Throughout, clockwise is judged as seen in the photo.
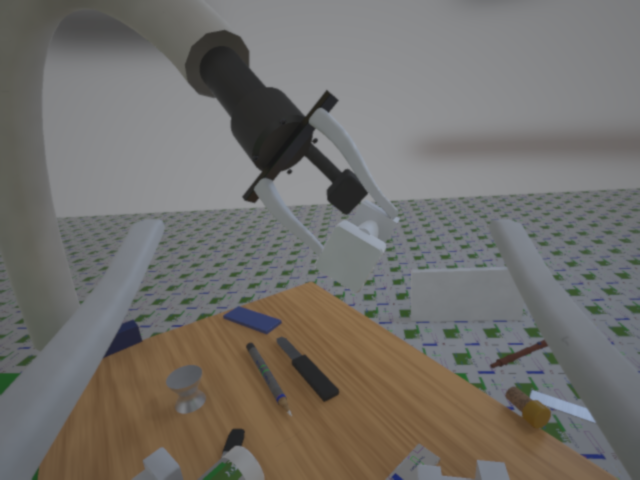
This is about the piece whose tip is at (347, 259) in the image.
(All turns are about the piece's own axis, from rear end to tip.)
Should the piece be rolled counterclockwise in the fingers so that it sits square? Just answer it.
No
